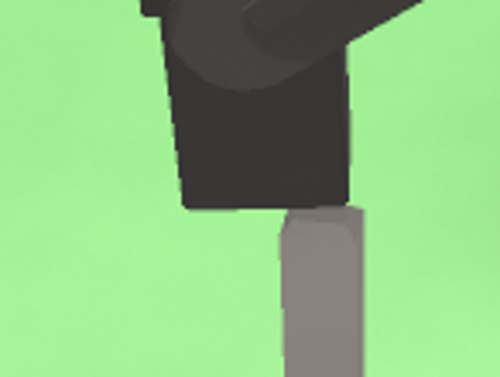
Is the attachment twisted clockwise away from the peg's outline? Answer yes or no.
No

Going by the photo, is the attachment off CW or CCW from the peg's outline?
It's off 8° CCW.

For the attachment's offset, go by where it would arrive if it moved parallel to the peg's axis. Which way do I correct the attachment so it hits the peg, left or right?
right

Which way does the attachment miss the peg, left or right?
left

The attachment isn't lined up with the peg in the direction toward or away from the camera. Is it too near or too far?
Too near

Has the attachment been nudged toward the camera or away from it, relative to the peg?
Toward it
